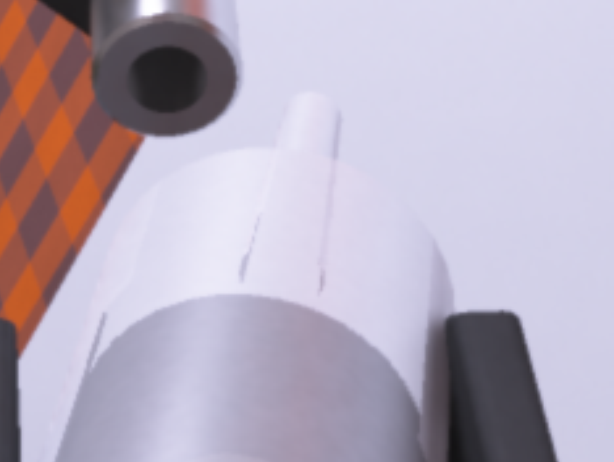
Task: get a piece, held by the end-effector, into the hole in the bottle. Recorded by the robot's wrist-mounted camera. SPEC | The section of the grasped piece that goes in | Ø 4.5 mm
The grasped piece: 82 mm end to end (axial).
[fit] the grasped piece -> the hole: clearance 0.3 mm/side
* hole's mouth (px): x=167, y=79
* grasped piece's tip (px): x=311, y=119
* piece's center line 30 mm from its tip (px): x=260, y=385
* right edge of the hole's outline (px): x=207, y=75
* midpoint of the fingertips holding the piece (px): x=227, y=383
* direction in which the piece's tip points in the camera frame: [0.21, -0.41, 0.89]
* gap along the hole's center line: 3.9 mm
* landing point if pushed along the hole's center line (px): x=306, y=82
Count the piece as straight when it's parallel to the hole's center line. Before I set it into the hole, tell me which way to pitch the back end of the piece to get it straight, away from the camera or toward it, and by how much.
Away from the camera by 10.2°
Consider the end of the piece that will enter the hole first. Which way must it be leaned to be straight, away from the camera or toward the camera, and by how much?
Toward the camera, 10.2°
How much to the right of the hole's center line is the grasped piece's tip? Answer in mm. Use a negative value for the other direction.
8.5
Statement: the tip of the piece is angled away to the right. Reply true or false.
true
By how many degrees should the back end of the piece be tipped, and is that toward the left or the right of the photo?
8.8°, toward the right.
